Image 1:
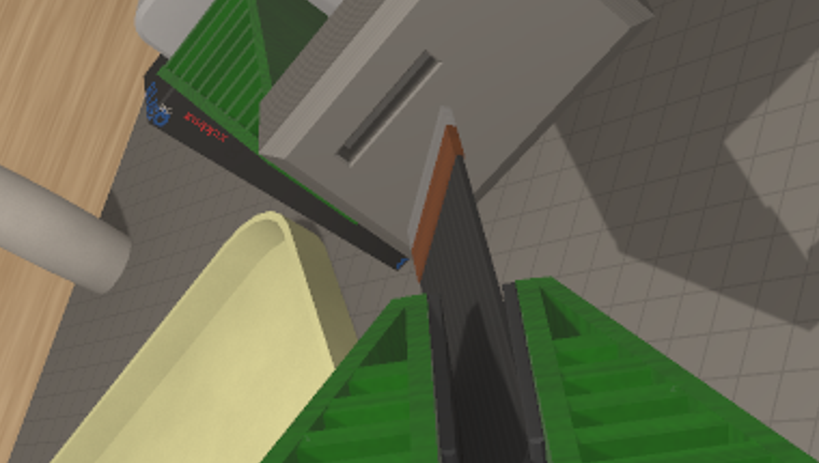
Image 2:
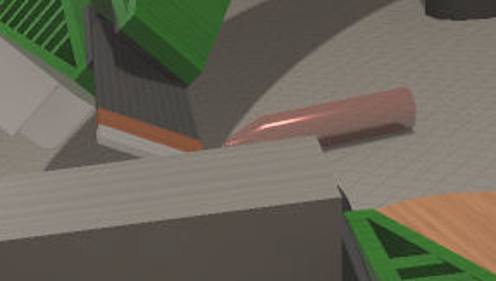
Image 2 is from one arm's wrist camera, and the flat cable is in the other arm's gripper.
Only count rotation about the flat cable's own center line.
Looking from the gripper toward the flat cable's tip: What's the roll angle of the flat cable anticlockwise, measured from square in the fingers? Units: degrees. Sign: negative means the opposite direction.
-21
